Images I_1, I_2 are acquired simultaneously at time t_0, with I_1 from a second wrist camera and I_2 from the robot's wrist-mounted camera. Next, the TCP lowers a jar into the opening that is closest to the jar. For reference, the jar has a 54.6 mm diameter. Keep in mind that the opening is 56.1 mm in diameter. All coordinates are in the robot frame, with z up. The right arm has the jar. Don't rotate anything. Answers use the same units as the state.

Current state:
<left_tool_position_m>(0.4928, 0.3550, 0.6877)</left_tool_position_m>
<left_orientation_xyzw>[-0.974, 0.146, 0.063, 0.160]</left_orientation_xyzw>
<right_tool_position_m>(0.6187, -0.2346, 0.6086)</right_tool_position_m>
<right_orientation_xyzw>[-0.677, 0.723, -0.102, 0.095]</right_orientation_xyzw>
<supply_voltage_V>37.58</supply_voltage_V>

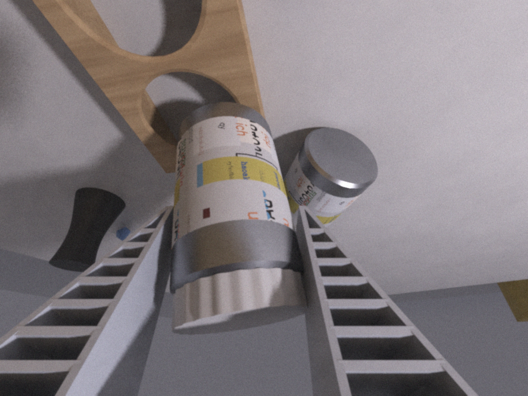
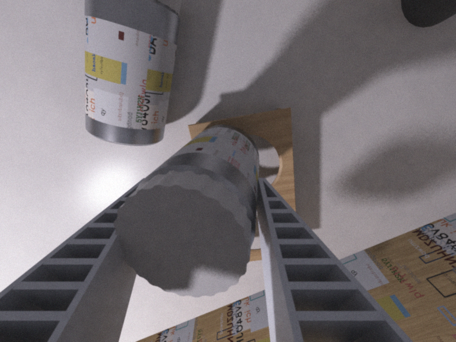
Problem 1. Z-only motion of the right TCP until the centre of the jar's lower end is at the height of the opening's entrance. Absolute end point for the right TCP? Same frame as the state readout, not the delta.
(0.6187, -0.2346, 0.6032)
